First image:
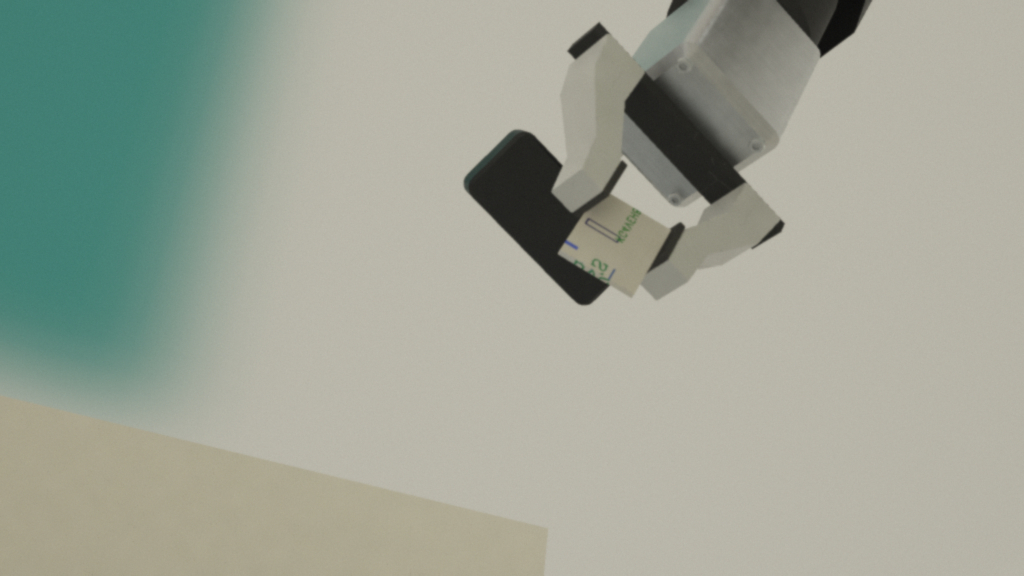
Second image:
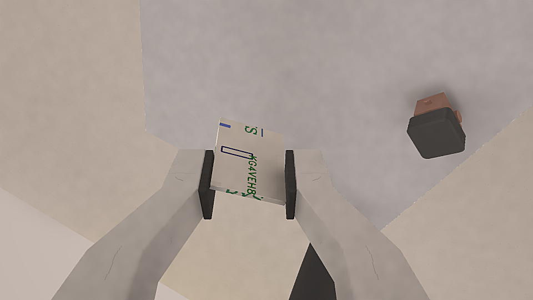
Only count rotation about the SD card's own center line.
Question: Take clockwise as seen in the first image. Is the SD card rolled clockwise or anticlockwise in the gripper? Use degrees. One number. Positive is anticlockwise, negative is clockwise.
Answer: 20

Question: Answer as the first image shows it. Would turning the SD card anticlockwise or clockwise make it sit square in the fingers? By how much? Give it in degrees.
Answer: 20° clockwise

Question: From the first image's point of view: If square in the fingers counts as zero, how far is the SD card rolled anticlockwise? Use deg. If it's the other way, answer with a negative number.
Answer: 20

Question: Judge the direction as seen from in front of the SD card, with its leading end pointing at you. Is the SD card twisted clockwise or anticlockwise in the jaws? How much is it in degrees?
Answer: 20° anticlockwise
